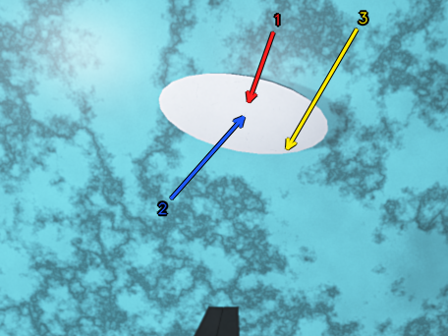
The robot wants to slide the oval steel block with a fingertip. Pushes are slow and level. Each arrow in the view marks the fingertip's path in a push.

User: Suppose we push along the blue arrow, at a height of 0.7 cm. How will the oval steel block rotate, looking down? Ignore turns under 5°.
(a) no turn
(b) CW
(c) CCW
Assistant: a
